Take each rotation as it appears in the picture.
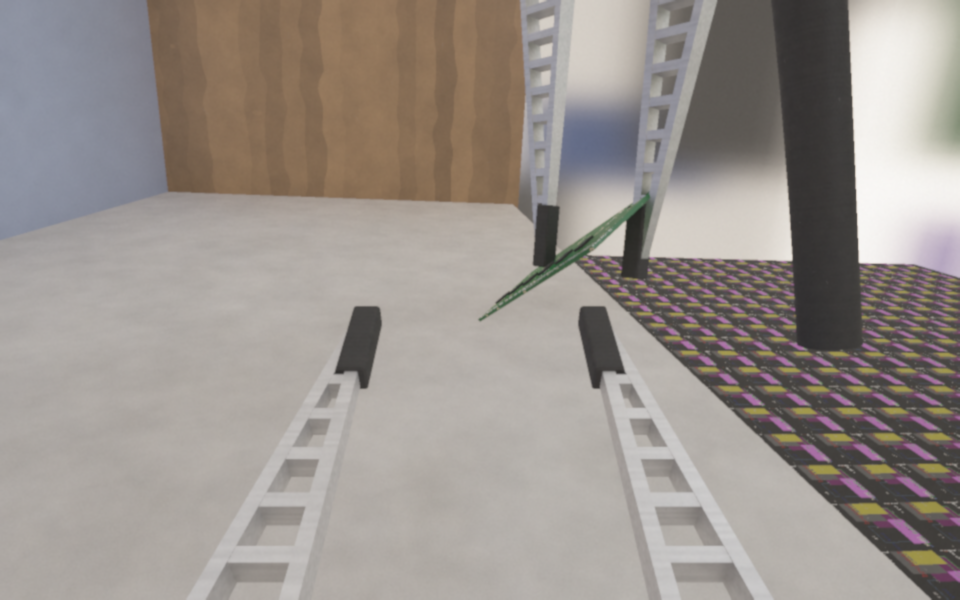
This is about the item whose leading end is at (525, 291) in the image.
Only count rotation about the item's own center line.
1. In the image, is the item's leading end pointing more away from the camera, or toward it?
Toward

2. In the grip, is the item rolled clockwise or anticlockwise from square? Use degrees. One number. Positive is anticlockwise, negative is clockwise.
29

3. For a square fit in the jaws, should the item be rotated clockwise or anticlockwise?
Clockwise
